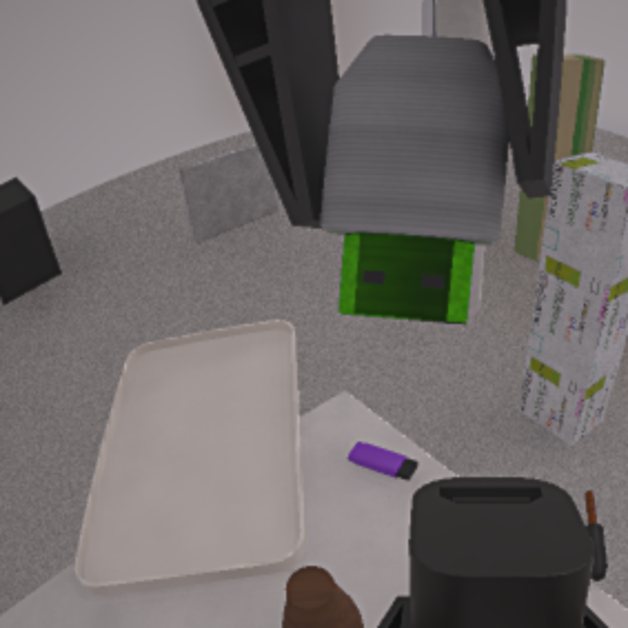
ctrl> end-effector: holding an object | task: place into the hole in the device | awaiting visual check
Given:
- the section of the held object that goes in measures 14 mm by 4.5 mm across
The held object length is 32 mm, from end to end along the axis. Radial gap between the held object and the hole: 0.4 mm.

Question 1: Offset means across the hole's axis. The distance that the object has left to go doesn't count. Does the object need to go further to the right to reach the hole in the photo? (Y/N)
Y
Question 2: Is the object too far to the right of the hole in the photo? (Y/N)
N
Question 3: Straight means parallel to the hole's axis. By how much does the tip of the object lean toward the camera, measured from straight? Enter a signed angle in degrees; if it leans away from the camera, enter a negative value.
6°
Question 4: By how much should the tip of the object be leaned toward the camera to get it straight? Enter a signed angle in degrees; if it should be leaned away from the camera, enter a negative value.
-6°
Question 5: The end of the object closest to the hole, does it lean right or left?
It leans left.
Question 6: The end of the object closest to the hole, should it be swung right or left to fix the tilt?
It should be swung right.
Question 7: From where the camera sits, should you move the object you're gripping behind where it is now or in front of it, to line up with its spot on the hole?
Behind
